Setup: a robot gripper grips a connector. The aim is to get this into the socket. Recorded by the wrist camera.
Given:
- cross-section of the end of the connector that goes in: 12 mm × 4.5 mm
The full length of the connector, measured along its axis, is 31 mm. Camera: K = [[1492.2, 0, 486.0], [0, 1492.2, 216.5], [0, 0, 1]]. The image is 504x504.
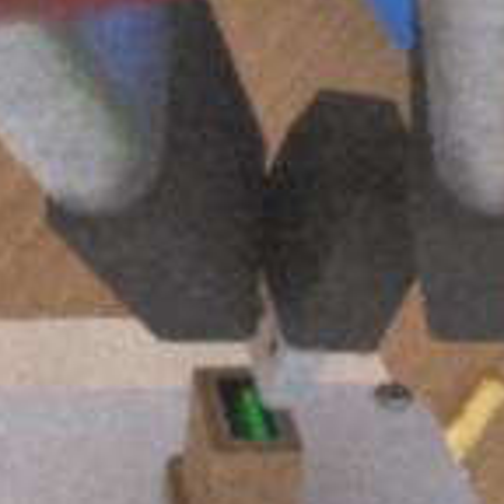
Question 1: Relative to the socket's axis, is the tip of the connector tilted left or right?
left

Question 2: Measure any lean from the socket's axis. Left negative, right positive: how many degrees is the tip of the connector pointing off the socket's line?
-14°

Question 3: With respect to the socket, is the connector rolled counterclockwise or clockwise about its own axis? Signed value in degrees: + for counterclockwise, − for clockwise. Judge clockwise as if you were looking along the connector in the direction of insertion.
6

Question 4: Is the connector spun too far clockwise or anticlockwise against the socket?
anticlockwise

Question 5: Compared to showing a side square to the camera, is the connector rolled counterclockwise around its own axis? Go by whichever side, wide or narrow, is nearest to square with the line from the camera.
yes

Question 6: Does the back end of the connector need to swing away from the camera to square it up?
Yes

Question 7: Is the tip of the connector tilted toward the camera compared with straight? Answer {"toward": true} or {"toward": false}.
{"toward": false}

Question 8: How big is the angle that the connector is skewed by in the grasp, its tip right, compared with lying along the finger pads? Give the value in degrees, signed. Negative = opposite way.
-24

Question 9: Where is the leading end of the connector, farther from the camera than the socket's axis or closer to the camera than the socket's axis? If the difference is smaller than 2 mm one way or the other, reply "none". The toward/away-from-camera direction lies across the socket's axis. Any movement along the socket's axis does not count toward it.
none

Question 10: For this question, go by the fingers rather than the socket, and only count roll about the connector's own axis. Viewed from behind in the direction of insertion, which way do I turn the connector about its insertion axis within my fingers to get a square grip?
Clockwise

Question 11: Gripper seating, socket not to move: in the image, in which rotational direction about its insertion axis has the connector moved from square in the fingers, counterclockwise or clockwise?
Counterclockwise

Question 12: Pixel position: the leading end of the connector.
(269, 365)

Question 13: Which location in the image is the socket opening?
(246, 407)

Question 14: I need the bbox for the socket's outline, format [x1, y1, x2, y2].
[213, 375, 281, 442]

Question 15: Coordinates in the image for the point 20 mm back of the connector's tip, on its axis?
(336, 231)

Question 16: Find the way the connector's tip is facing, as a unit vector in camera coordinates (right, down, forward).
[-0.41, 0.72, 0.56]

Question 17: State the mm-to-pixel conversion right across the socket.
9.3

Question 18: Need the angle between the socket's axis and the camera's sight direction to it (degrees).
57

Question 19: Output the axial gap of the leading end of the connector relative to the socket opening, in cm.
0.6

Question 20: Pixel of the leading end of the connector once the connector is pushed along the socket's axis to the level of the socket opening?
(263, 412)

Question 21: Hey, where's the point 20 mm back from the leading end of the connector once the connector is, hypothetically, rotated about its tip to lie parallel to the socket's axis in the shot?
(290, 196)
